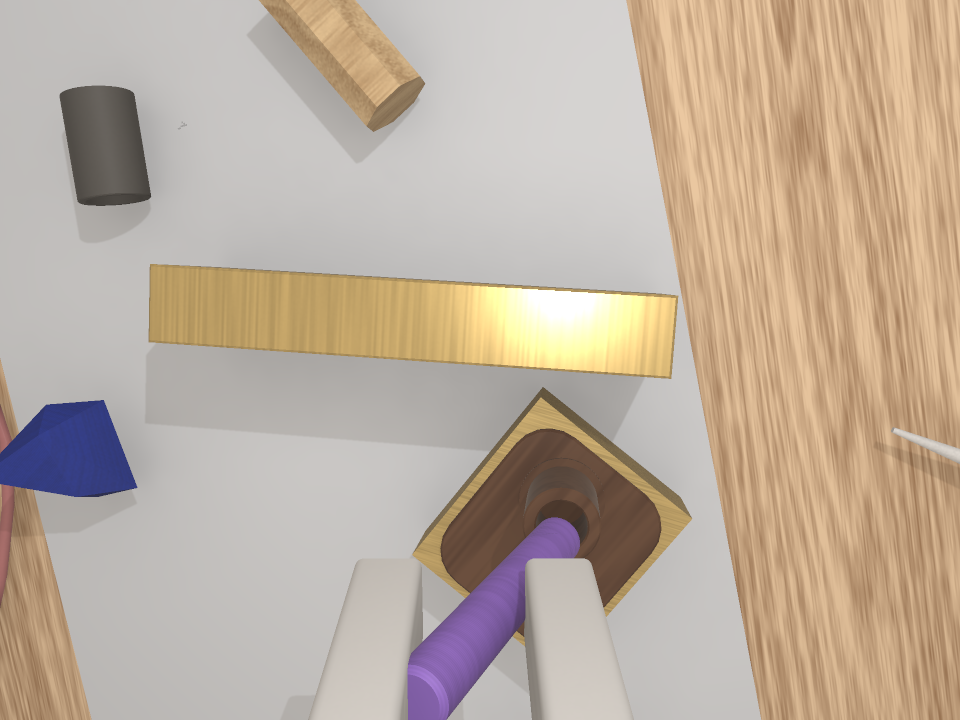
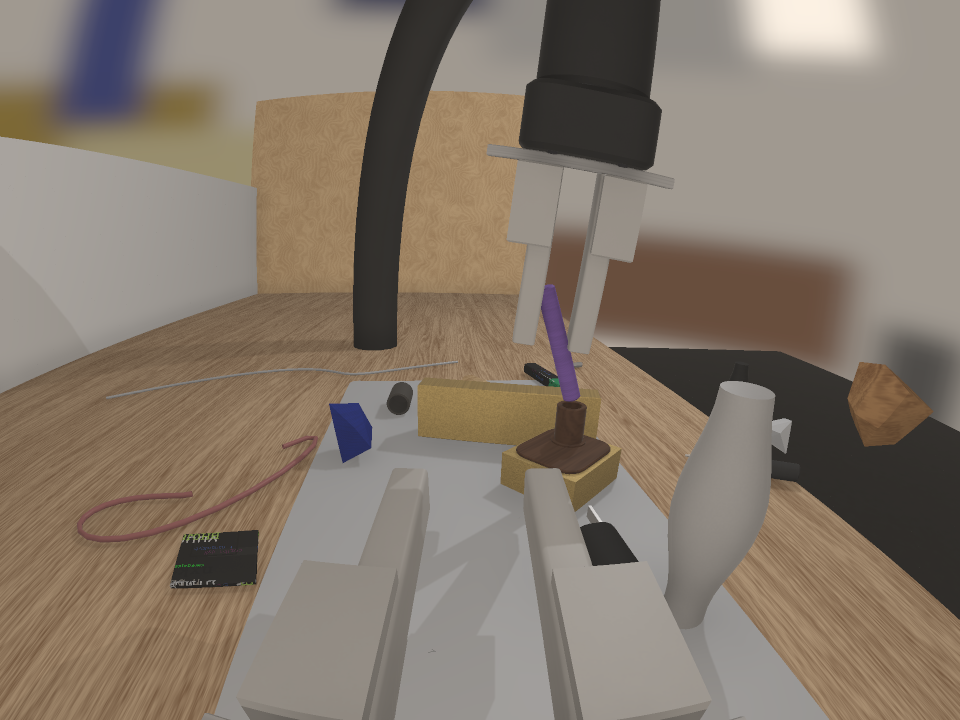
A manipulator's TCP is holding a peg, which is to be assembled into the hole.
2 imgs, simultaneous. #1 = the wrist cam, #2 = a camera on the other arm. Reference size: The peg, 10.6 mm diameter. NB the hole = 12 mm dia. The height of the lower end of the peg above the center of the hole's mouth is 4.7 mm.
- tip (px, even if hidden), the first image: [558, 538]
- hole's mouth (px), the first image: [561, 526]
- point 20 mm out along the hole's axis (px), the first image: [561, 556]
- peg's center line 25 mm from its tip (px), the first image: [519, 582]
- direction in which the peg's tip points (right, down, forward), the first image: [0.40, -0.15, 0.90]
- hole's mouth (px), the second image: [572, 405]
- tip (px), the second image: [571, 398]
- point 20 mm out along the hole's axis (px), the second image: [575, 373]
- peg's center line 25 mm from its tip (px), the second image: [563, 359]
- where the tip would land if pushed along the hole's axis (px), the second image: [571, 405]
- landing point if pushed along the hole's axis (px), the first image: [558, 532]
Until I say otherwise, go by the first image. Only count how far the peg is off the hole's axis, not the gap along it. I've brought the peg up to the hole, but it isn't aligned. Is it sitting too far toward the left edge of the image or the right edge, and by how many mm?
The left edge, 1 mm
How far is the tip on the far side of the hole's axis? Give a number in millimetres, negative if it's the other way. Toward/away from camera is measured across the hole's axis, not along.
1
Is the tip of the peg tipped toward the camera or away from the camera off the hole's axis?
toward
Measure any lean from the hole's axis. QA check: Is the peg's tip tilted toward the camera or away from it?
The tip is tilted 4° toward the camera.
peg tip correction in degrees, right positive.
-18
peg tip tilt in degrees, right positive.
18
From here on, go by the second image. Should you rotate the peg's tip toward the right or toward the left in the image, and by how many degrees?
Toward the left, 17°
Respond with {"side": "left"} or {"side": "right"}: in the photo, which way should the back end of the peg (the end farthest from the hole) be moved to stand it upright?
{"side": "right"}
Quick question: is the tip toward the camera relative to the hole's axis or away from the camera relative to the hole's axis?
toward
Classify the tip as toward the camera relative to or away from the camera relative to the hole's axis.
toward
